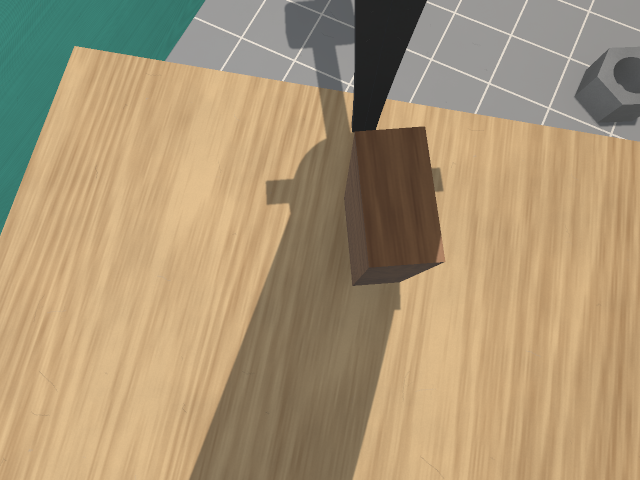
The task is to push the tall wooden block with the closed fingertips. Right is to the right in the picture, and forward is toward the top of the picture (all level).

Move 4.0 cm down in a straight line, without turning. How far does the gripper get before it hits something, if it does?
About 3.4 cm
